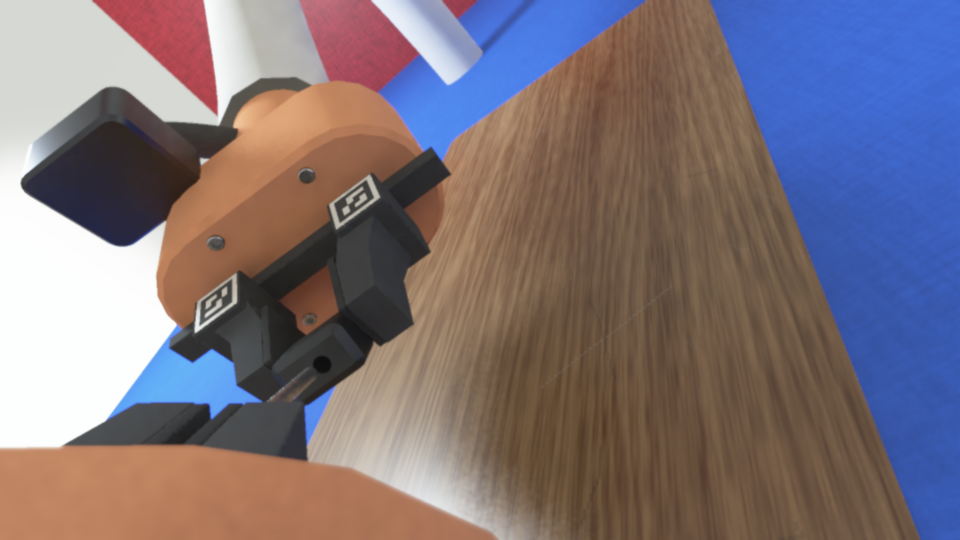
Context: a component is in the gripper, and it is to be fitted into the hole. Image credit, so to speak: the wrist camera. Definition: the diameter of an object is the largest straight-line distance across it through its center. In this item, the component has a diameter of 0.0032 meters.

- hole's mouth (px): (322, 364)
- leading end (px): (311, 373)
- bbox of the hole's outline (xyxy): [312, 355, 331, 373]
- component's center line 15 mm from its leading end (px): (287, 394)
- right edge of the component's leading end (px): (318, 373)
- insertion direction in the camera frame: [-0.05, -0.17, 0.98]
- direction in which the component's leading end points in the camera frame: [0.00, -0.09, 1.00]
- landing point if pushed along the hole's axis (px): (317, 365)
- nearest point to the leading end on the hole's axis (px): (316, 372)
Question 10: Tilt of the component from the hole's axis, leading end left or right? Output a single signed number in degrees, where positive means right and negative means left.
3
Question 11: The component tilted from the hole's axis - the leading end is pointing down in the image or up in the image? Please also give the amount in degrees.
down, 5°
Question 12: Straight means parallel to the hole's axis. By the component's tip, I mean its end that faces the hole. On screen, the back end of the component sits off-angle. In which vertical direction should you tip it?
Down
